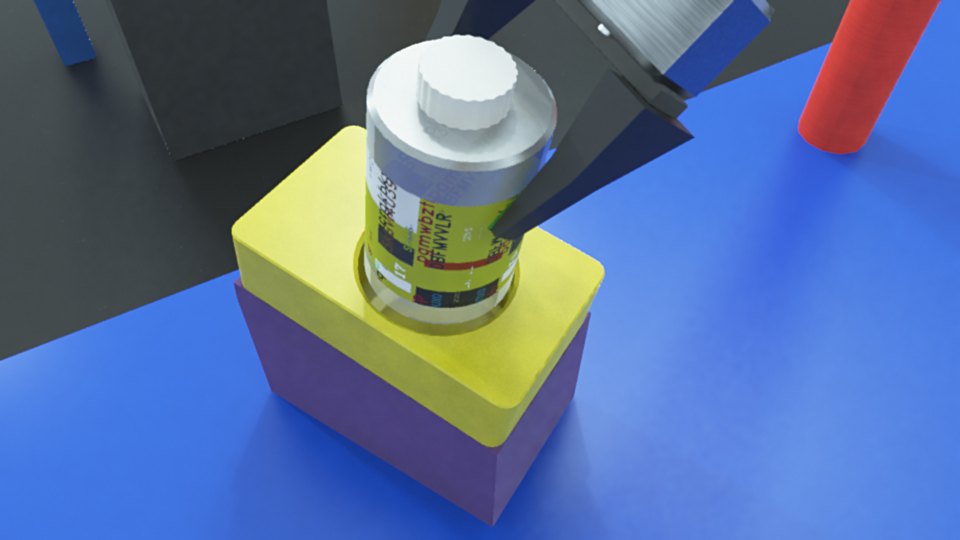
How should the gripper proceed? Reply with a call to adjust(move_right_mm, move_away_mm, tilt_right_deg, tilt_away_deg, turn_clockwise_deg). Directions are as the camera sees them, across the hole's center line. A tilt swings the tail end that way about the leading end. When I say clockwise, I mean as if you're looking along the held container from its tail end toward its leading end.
adjust(-0.6, 1.2, 0, 0, 0)
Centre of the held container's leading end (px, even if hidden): (439,263)
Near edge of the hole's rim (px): (427,330)
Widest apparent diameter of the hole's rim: 158 px
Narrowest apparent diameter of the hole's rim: 127 px
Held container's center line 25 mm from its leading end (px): (444,226)
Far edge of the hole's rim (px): (446,204)
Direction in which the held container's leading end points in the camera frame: [-0.12, 0.59, 0.80]
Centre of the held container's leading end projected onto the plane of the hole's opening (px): (438,266)
